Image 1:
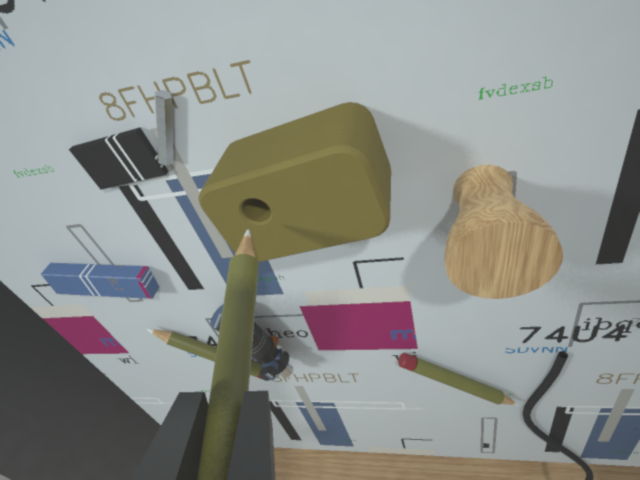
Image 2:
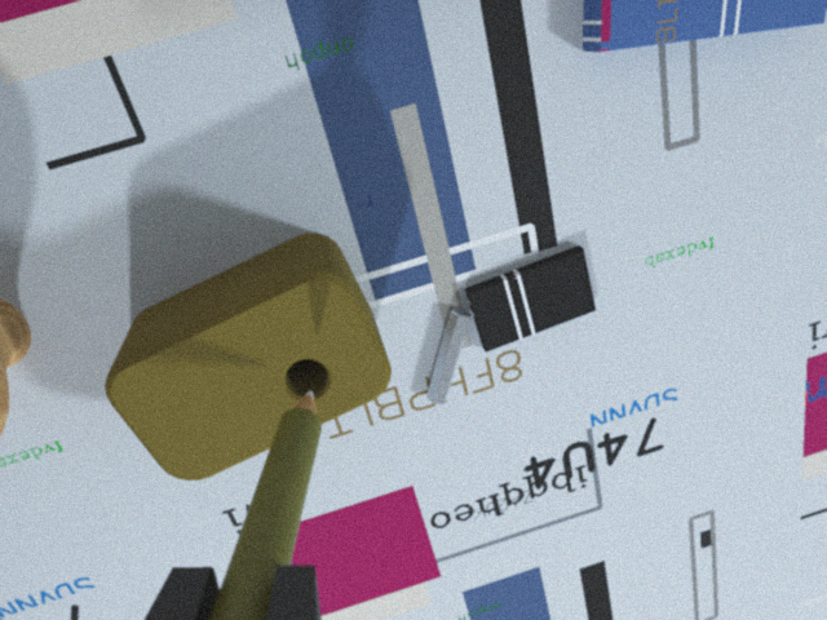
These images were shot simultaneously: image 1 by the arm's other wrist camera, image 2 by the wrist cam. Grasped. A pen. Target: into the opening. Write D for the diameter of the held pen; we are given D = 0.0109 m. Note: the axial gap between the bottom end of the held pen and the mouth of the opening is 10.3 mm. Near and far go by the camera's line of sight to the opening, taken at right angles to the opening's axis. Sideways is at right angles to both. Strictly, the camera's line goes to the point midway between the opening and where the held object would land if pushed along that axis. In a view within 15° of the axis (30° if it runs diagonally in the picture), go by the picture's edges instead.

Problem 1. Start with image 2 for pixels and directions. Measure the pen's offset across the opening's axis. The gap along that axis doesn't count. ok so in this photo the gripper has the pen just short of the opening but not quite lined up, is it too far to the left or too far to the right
too far to the right
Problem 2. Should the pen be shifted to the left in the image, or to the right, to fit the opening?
It should be shifted to the left.
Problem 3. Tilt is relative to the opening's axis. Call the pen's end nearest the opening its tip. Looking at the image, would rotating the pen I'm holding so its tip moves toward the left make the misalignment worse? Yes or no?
No
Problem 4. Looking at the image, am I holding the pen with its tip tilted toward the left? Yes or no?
No
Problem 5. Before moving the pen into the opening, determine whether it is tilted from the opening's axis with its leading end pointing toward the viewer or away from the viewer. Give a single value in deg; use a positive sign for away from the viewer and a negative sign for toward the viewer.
+3
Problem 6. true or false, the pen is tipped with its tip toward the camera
false
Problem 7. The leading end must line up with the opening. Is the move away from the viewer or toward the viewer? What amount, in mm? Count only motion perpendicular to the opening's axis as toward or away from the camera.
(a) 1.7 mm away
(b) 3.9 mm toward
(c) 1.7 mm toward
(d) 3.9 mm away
a
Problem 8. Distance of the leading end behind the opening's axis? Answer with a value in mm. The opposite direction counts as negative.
-1.7
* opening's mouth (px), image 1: (255, 211)
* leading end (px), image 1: (248, 230)
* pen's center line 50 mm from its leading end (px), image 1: (235, 338)
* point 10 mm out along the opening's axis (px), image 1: (249, 227)
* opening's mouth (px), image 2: (306, 379)
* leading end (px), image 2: (310, 392)
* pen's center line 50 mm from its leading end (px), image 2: (276, 508)
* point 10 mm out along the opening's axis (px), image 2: (308, 397)
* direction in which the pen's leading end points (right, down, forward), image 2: [0.02, -0.38, 0.92]
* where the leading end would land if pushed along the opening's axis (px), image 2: (308, 374)
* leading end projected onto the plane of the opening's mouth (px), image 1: (254, 214)
